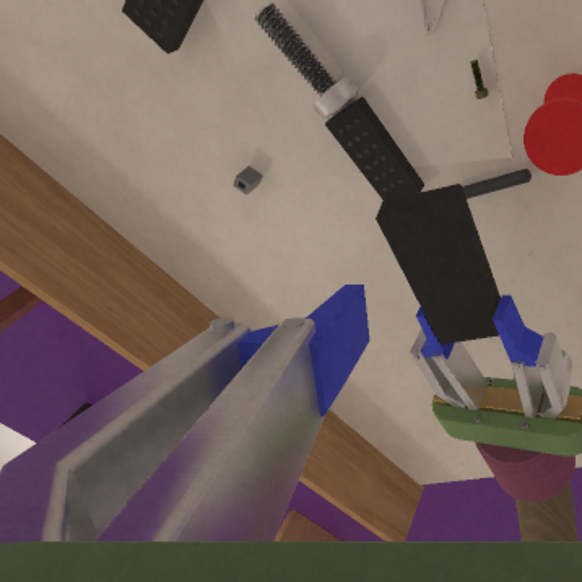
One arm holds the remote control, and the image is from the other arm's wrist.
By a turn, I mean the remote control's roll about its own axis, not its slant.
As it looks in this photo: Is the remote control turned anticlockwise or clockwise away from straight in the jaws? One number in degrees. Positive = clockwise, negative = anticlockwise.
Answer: -15

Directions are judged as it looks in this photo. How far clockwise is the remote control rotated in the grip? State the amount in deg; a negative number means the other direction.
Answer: -15

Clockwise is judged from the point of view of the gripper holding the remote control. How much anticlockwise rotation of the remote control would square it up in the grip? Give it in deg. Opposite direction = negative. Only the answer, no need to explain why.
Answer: 15

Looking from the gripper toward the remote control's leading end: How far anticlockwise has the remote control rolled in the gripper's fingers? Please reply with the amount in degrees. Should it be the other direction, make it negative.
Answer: -15
